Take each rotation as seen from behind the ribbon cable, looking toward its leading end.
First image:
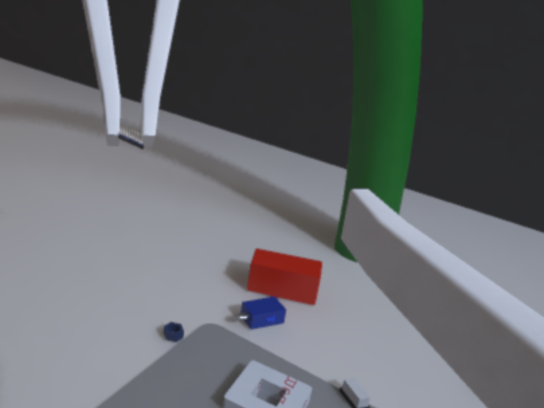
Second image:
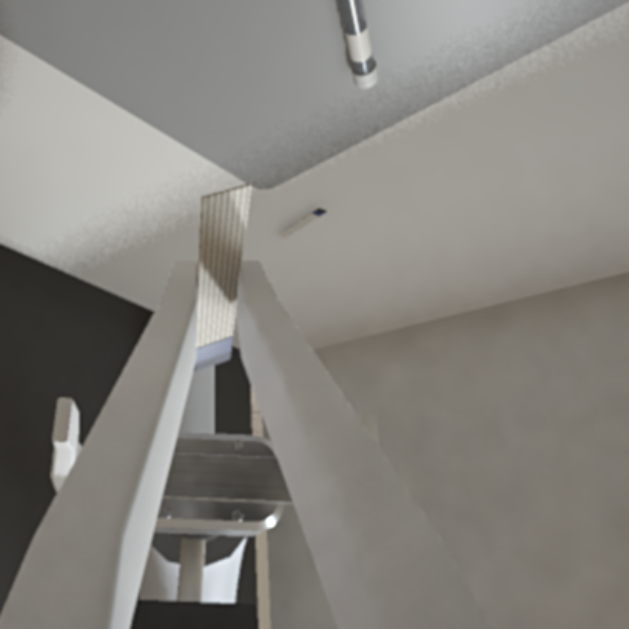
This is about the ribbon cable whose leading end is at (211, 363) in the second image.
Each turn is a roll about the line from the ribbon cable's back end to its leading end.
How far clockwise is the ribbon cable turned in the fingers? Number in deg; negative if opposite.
-23

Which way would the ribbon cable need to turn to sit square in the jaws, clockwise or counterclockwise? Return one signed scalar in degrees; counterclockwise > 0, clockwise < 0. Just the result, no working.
-23
